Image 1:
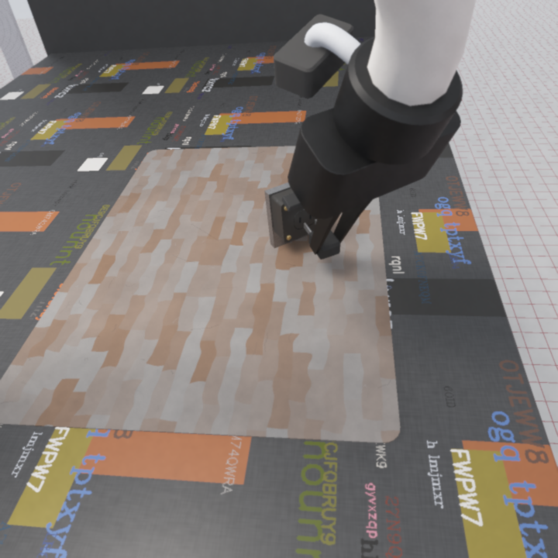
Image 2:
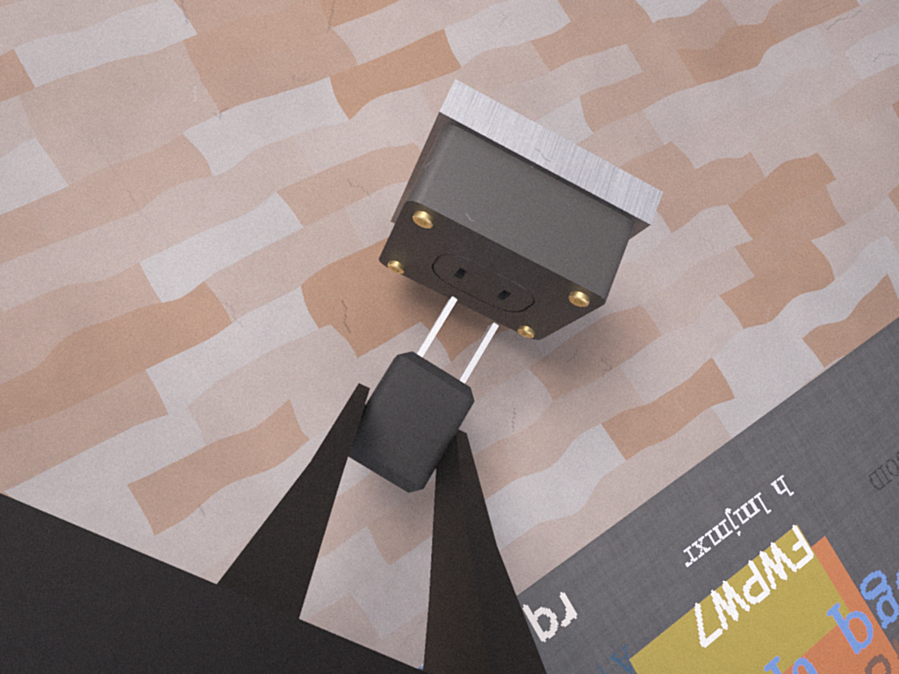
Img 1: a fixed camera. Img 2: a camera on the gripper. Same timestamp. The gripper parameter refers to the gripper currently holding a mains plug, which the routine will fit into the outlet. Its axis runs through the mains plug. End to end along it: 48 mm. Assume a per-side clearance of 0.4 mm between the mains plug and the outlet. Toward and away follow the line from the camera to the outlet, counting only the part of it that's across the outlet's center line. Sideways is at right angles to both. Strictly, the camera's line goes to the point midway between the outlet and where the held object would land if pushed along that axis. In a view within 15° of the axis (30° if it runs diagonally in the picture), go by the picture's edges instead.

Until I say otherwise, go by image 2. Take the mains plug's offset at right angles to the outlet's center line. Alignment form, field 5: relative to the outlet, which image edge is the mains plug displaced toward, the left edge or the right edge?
Right edge

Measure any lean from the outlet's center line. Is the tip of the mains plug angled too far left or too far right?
Too far right

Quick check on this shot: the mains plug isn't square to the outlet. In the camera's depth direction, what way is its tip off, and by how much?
Toward the camera, 6°

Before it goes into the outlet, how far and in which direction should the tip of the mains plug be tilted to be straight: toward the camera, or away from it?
6° away from the camera

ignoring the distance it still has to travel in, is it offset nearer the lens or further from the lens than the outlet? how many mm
further from the lens, 3.3 mm

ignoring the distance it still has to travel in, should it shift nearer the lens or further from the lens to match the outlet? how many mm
nearer the lens, 3.3 mm

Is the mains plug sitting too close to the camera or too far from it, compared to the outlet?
Too far
